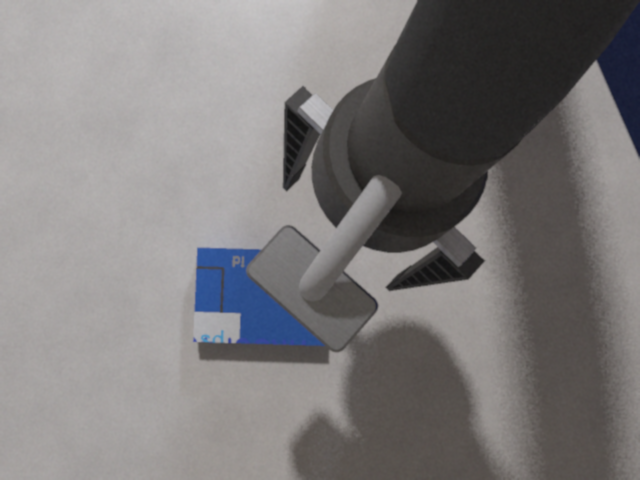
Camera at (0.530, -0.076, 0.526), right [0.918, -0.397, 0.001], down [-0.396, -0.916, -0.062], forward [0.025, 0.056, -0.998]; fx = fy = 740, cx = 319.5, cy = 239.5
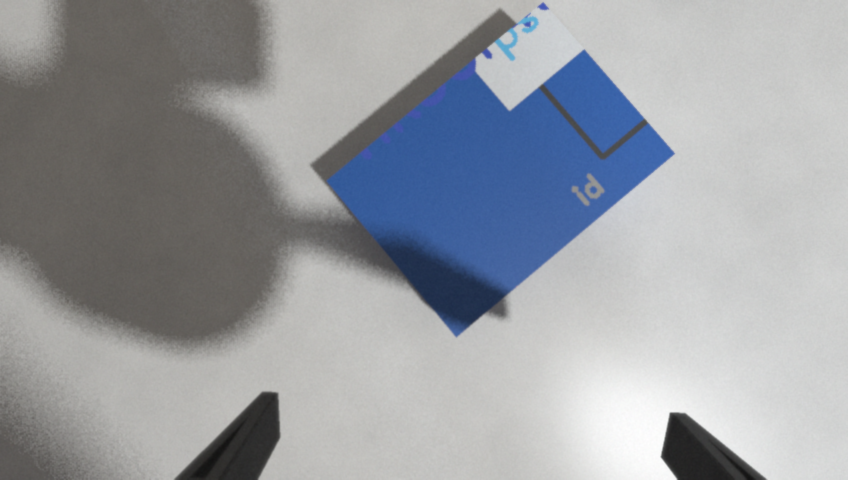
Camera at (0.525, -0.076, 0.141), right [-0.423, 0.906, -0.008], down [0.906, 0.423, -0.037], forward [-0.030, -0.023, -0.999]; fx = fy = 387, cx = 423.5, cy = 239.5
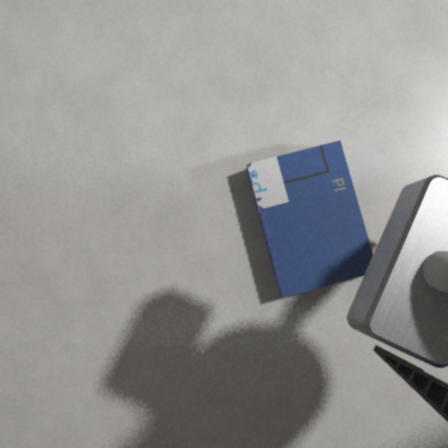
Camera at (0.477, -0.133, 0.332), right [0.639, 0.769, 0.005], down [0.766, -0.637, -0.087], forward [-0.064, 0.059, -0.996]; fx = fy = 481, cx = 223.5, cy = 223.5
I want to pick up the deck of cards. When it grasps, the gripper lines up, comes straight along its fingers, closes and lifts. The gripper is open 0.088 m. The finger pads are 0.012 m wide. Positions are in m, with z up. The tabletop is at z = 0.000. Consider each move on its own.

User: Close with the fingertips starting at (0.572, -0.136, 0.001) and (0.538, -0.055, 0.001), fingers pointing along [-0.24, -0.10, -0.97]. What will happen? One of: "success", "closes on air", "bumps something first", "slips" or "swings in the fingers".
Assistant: bumps something first

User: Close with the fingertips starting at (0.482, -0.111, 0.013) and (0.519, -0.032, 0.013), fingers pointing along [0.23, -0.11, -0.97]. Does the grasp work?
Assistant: Yes.

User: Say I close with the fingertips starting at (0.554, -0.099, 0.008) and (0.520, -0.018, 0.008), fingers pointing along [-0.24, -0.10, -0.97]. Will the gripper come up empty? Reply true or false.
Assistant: true

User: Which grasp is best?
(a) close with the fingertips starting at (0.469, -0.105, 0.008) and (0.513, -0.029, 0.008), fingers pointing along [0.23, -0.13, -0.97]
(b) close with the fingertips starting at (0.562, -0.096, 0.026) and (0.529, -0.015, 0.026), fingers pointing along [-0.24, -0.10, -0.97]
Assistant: (a)

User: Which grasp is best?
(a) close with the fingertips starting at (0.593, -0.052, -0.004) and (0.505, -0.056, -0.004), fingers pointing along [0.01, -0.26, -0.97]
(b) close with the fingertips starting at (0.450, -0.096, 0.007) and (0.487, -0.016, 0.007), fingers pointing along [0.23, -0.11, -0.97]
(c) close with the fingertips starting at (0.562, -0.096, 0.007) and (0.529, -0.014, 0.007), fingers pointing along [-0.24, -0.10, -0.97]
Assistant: (b)

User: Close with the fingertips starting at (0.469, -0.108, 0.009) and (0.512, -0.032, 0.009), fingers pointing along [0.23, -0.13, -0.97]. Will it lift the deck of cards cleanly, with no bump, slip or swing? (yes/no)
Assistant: yes

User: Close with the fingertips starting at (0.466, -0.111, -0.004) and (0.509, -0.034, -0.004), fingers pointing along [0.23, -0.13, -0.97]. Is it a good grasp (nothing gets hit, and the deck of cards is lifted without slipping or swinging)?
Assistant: No.

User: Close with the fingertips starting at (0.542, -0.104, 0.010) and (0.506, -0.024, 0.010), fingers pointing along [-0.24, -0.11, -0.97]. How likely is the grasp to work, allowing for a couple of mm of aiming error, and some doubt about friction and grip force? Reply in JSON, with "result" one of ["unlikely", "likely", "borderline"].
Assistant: {"result": "unlikely"}
